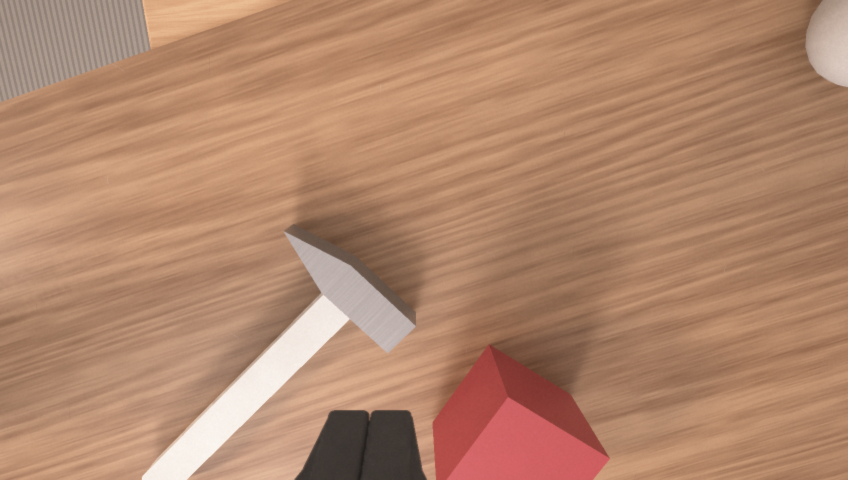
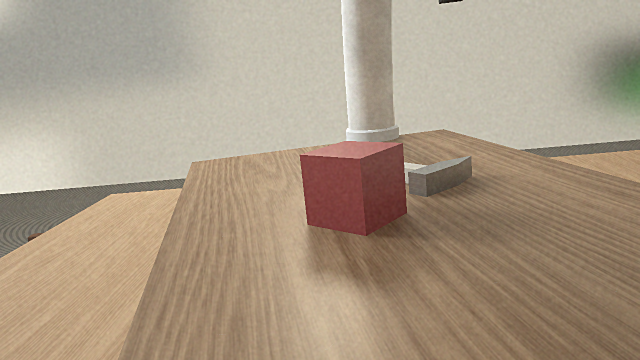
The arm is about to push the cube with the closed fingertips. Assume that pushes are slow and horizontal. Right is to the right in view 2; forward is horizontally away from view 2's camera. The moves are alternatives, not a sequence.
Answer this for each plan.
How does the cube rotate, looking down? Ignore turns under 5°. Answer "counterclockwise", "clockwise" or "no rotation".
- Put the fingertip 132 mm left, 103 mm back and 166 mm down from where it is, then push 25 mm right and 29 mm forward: counterclockwise
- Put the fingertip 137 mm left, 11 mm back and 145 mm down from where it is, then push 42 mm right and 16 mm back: clockwise
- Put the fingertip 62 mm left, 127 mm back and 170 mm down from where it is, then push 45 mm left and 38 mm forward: clockwise
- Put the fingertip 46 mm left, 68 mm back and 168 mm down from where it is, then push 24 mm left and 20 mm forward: counterclockwise
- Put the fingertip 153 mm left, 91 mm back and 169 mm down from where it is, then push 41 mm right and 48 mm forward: clockwise
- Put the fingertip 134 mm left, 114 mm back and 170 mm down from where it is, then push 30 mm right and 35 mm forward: counterclockwise
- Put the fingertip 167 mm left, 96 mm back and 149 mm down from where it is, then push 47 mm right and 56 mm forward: clockwise
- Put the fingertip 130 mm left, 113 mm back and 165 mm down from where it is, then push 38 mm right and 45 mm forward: counterclockwise
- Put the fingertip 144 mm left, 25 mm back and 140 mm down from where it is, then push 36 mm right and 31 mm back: counterclockwise
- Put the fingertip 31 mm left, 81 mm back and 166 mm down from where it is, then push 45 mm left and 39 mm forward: counterclockwise
